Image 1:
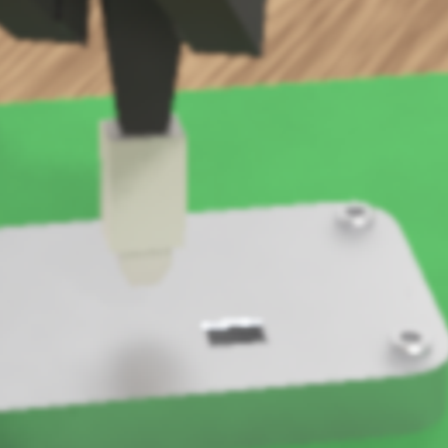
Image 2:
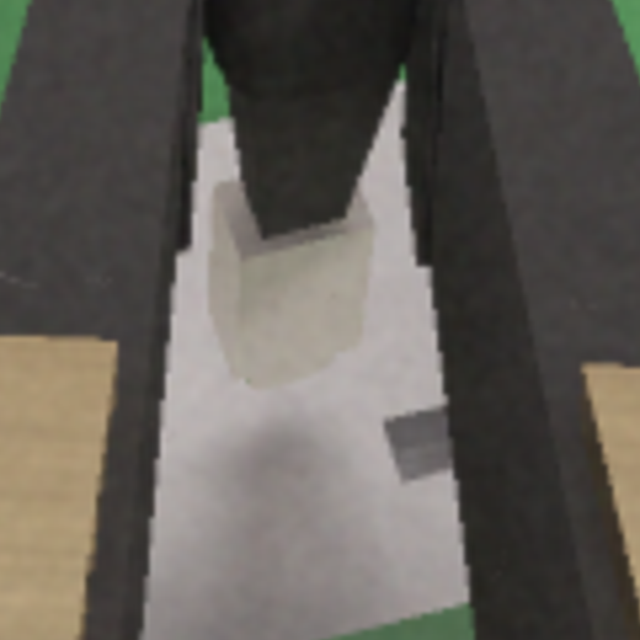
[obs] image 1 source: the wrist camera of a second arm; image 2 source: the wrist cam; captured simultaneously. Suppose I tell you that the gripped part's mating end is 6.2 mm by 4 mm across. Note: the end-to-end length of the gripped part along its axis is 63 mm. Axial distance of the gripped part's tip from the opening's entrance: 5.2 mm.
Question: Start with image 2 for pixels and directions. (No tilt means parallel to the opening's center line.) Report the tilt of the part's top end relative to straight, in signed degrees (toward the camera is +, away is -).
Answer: -3°

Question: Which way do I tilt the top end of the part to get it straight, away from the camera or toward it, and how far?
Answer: Toward the camera, 3 degrees

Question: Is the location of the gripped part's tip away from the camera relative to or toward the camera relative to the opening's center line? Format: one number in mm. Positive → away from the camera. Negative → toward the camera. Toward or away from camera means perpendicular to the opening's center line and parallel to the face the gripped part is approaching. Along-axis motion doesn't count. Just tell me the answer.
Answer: 0.3

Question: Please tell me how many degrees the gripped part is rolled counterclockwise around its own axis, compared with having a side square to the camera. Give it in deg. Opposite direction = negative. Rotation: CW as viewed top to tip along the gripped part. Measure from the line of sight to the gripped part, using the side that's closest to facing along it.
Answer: 23

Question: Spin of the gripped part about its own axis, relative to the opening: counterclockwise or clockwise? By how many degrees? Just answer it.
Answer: 3° counterclockwise

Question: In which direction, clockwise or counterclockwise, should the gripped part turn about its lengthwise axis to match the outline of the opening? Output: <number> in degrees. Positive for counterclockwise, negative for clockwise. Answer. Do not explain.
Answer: -3
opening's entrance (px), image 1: (236, 333)
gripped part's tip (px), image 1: (143, 281)
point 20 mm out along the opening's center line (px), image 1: (239, 189)
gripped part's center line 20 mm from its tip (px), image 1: (143, 131)
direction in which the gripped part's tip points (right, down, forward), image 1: [-0.01, 0.83, 0.55]
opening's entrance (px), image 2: (439, 437)
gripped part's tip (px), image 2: (279, 371)
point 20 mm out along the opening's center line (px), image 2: (469, 296)
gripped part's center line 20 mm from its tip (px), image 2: (293, 209)
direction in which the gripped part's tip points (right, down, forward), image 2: [-0.06, 0.69, 0.72]
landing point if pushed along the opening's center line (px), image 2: (275, 406)
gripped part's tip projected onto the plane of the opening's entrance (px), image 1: (143, 317)

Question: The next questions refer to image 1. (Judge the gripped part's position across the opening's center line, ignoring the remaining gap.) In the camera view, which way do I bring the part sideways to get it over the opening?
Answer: To the right

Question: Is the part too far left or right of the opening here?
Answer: left
